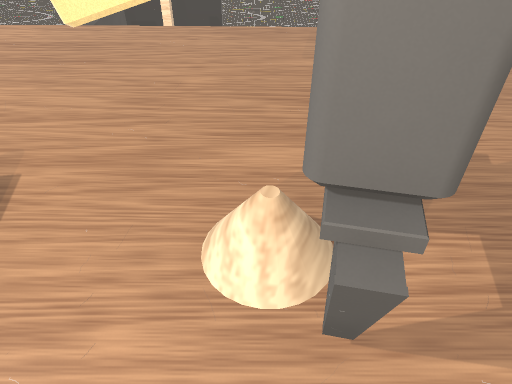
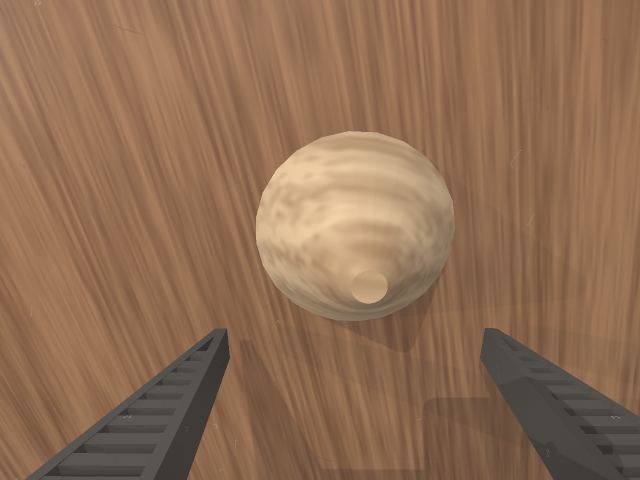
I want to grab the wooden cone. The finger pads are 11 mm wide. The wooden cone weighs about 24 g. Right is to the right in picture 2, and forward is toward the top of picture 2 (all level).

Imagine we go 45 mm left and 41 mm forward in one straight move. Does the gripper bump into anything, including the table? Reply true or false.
true
